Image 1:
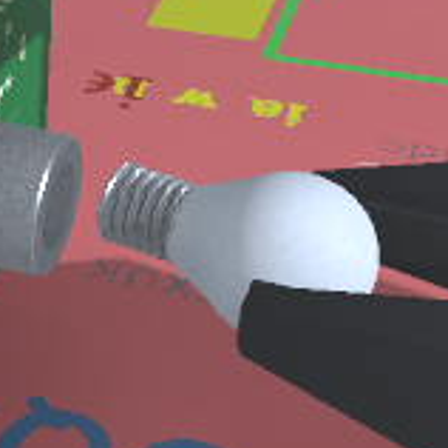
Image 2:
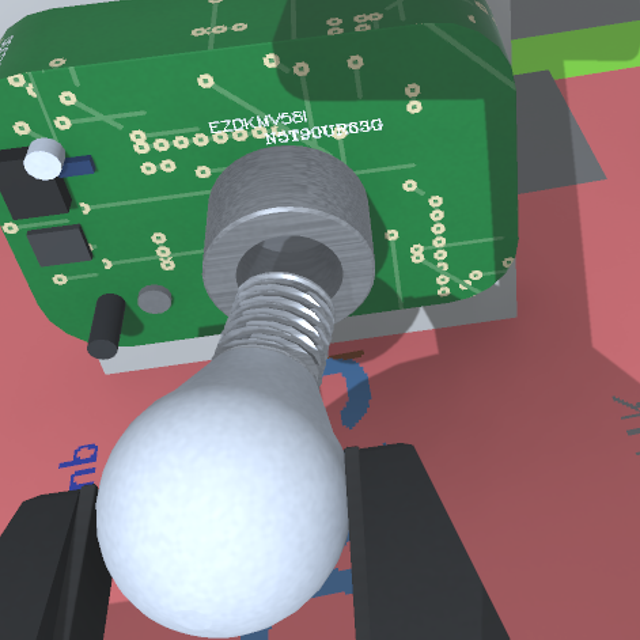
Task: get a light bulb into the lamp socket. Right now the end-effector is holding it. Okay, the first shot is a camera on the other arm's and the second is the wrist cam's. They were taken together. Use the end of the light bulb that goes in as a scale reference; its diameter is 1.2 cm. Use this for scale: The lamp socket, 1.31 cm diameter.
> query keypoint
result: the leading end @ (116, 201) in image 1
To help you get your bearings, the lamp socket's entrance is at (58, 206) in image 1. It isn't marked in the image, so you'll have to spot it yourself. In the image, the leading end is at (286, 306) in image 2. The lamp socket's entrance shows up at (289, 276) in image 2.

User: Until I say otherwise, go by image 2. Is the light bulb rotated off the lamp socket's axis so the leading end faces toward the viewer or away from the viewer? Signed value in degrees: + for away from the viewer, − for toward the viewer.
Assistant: -1
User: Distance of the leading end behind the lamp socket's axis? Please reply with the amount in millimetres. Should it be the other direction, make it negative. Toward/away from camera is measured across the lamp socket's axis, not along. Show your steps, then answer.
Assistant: Image 2: leading end at (286, 306), lamp socket at (289, 276)
Image 1: leading end at (116, 201), lamp socket at (58, 206)
Let g be the gap along the axis, d the offset away from image 2's camera, and s the offset to the right in image 2
s ≈ -0.4 mm
In image 2 it looks 3.5 mm out along the axis: 0.67 g + 0.74 d = 3.5
In image 1 it looks 7.8 mm out along the axis: 0.96 g + 0.11 d + 0.24 s = 7.8
Solving: g = 8.6 mm, d = -3.0 mm
=> -3.0
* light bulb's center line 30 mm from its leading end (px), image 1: (313, 266)
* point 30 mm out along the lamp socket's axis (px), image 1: (263, 251)
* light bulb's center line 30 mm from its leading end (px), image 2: (216, 538)
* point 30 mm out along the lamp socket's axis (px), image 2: (292, 479)
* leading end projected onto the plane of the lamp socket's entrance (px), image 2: (286, 258)
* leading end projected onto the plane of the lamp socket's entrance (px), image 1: (59, 189)
